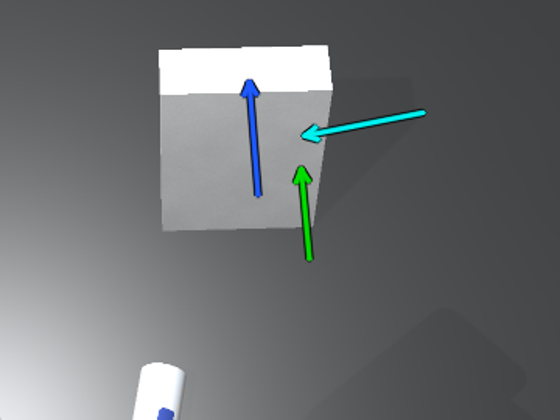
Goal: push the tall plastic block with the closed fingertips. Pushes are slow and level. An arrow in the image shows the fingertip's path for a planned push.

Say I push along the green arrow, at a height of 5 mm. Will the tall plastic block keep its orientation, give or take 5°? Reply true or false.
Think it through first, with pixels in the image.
The push goes from [309, 258] to [301, 169].
In the image, it goes mostly up.
The center of mass is at [240, 143]. Projected to the push's height, it's at [236, 201].
The push's line passes right of the center of mass.
Pushing up, right of the center of mass, turns it counterclockwise.
Answer: false
